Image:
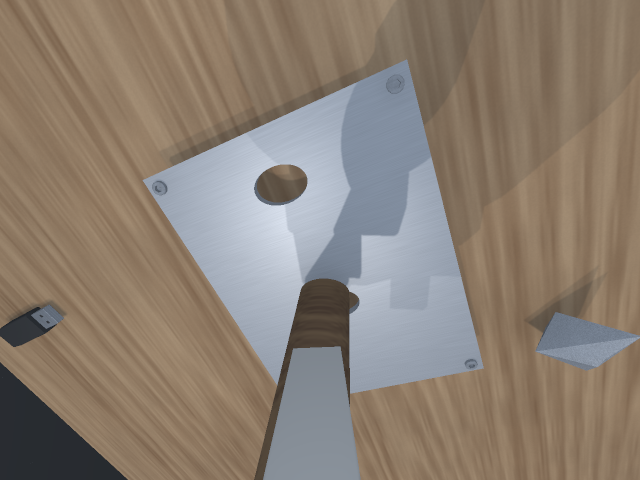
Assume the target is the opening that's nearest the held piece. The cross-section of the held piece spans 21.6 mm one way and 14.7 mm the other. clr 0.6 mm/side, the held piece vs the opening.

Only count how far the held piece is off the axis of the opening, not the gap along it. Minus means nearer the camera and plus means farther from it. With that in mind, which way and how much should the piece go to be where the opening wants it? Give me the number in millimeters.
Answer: +11.2 mm
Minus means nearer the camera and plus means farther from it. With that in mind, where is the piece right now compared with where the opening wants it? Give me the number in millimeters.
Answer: -11.2 mm
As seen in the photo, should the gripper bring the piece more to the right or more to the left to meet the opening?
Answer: It should bring it more to the right.
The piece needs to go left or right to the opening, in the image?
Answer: Right
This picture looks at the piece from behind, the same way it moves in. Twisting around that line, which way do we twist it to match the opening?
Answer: Counterclockwise.
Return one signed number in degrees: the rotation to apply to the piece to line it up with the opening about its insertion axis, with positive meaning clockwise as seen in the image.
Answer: -19
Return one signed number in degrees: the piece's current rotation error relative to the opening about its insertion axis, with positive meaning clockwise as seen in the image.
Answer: 19
